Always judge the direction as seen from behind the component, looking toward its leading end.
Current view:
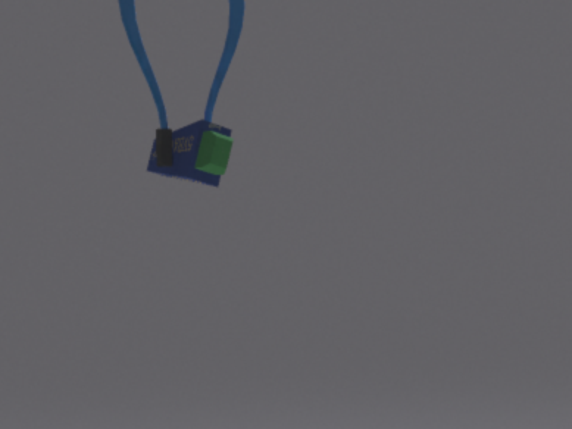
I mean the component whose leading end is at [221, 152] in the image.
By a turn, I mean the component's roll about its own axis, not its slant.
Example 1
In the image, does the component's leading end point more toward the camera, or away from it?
toward
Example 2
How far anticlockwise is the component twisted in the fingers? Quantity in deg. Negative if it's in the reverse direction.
16
